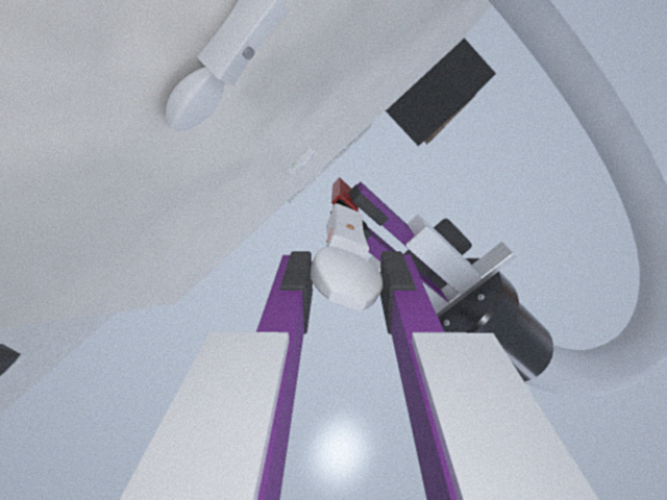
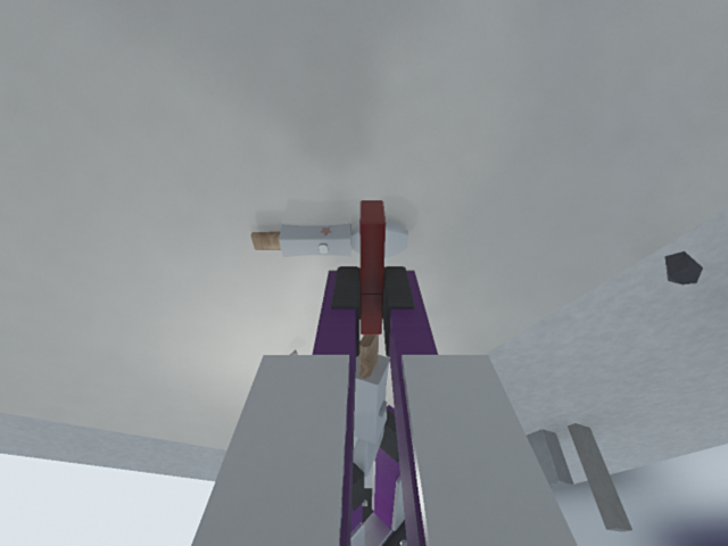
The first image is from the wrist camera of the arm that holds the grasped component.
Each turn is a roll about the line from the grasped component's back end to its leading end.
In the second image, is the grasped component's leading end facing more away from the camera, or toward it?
toward
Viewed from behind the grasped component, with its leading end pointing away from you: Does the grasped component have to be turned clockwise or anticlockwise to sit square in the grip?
anticlockwise
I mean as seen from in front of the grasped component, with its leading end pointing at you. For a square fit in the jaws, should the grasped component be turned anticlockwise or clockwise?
clockwise
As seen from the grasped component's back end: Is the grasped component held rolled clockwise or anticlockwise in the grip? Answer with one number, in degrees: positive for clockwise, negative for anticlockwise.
22
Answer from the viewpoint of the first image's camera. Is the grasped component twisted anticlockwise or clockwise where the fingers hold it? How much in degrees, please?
clockwise, 22°
